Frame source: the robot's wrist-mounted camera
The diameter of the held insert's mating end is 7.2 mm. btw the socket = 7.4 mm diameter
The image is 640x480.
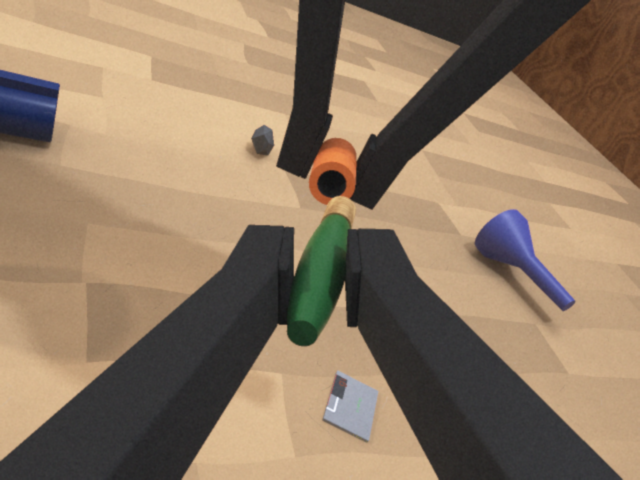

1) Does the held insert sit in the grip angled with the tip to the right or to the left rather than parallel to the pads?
Right
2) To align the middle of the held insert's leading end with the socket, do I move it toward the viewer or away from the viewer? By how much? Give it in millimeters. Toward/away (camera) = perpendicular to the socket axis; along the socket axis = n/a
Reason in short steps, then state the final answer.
Tip at [341, 209], socket at [331, 184]
Gap along the axis ≈ 6.0 mm
Pushed straight in, it lands at [342, 200]
Its miss has a component of 14.8 px away from the viewer
Scale that way ≈ 3.74 px/mm
Offset = 14.8 / 3.74 = 4.0 mm
So: 4.0 mm toward
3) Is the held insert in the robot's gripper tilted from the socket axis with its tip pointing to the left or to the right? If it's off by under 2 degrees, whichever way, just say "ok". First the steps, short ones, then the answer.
Tip at [341, 209]
50 mm back along its center line: [304, 326]
If it were straight, that would be at [328, 328]
The difference has a component of 23.9 px to the left
At about 6.21 px/mm, that's 23.9 / 6.21 = 3.8 mm
Its rear end leans asin(3.8 / 50) = 4° that way, so its tip points to the right
So: Right
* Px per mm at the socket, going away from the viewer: 3.8
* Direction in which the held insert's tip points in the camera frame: [0.15, -0.43, 0.89]
